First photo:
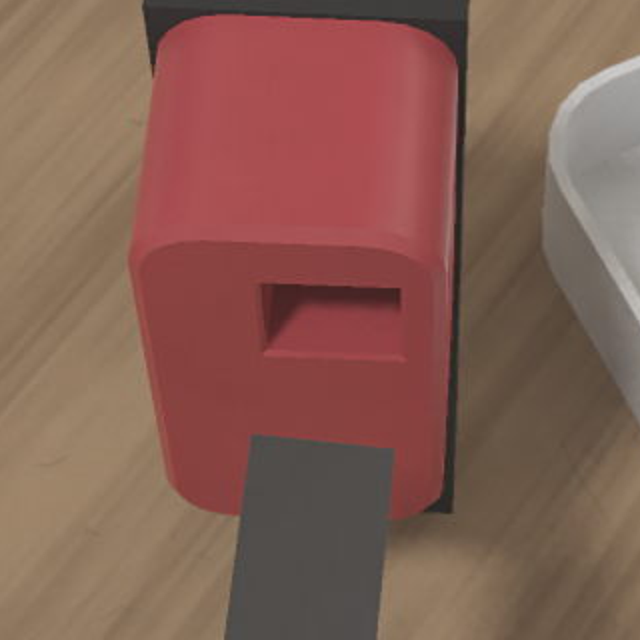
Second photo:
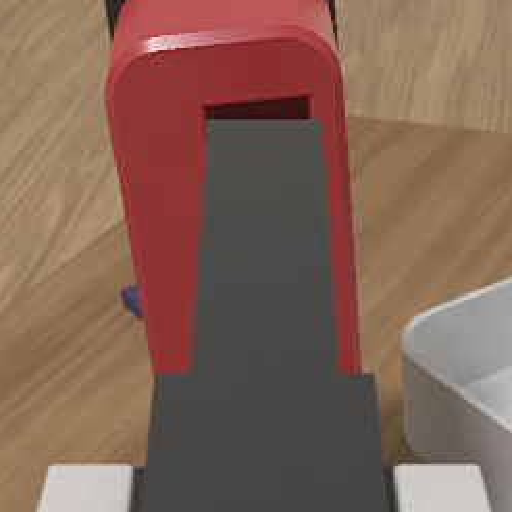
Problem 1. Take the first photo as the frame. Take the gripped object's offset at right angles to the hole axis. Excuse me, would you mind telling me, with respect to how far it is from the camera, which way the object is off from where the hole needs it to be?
Too near the camera

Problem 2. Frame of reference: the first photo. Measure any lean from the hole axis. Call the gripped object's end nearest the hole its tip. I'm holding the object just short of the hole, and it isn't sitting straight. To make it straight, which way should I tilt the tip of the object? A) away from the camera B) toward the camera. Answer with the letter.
A

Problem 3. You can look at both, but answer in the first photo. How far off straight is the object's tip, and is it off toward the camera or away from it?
3°, toward the camera

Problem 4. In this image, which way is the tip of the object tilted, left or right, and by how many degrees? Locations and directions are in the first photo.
Right, 2 degrees

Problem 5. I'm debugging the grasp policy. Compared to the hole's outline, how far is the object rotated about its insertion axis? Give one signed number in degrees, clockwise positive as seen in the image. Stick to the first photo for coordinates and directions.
6°

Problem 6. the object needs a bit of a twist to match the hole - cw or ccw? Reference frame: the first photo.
ccw

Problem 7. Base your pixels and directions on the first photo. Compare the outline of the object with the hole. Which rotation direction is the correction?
Counterclockwise
